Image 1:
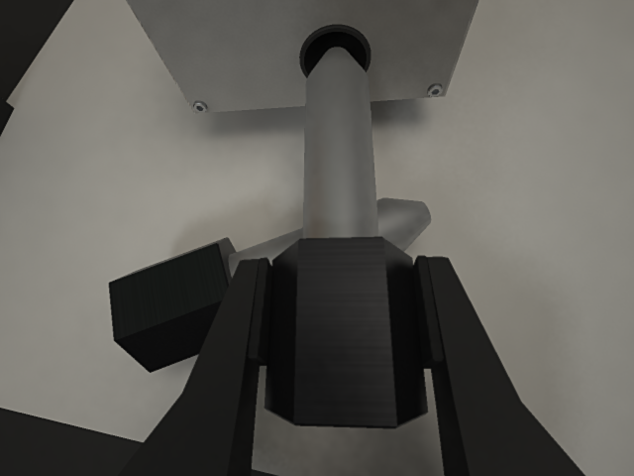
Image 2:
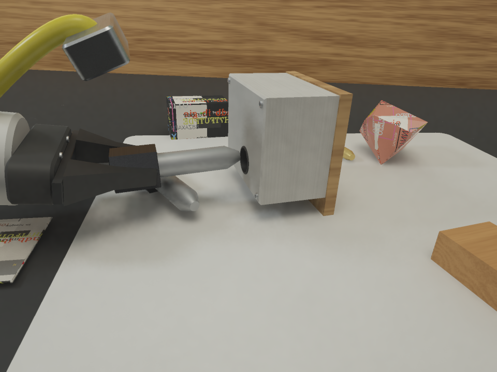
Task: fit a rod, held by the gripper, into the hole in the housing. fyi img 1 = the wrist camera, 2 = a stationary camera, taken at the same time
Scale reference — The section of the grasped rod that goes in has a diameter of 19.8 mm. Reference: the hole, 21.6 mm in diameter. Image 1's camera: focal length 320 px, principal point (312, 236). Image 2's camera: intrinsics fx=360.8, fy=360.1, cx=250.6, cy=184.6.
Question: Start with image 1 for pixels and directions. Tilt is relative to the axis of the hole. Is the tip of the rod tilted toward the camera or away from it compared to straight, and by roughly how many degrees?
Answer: Toward the camera, 3°

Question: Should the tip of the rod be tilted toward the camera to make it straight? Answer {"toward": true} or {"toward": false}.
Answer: {"toward": false}

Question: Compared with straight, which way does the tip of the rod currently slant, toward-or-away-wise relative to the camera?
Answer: Toward the camera

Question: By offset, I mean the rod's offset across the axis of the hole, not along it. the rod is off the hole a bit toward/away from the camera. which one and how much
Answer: toward, 4.7 mm
